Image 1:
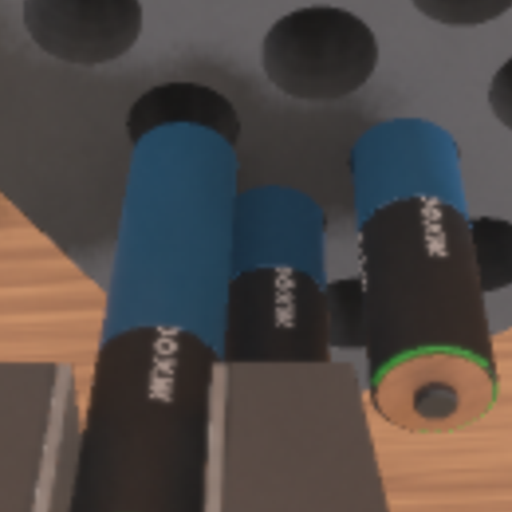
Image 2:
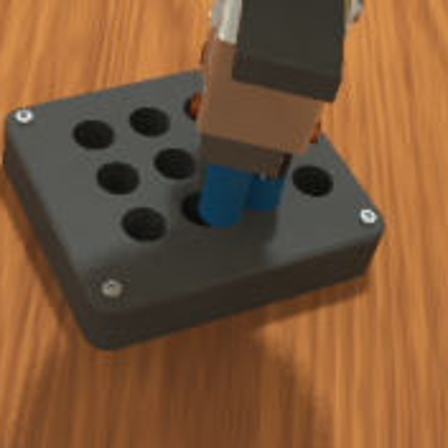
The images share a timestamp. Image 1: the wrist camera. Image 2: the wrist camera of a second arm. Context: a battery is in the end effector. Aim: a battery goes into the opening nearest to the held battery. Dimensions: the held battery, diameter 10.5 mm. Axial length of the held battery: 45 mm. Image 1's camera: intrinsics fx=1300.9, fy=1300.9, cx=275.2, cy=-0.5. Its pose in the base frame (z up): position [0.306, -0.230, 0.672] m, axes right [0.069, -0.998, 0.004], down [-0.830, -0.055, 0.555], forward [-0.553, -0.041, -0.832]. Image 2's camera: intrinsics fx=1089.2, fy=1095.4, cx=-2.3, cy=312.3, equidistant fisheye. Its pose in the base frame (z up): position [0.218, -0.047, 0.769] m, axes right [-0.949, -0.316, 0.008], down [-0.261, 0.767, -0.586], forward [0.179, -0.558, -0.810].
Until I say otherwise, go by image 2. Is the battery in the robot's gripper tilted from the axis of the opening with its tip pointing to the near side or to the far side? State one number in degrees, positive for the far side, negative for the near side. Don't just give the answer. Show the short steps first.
Tip at [219, 211]
10 mm back along its center line: [226, 184]
If it were straight, that would be at [226, 183]
The difference has a component of 0.9 px to the near side
At about 3.05 px/mm, that's 0.9 / 3.05 = 0.3 mm
Its back end leans asin(0.3 / 10) = 2° that way, so its tip points to the far side
Answer: 2
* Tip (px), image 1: [184, 161]
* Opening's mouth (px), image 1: [183, 127]
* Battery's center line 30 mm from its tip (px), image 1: [154, 407]
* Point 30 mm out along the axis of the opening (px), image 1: [162, 370]
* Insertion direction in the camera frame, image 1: [0.00, -0.55, 0.83]
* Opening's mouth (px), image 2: [202, 209]
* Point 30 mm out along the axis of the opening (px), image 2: [222, 119]
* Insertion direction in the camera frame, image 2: [-0.01, 0.59, 0.81]
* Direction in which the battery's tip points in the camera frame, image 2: [0.00, 0.56, 0.83]
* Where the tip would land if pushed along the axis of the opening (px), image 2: [219, 212]
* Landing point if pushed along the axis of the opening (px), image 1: [185, 159]
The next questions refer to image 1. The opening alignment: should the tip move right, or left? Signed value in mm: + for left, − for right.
0.4
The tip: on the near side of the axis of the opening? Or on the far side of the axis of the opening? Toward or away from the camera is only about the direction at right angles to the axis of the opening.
Far side
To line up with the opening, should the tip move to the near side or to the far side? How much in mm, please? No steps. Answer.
Near side, 4.1 mm
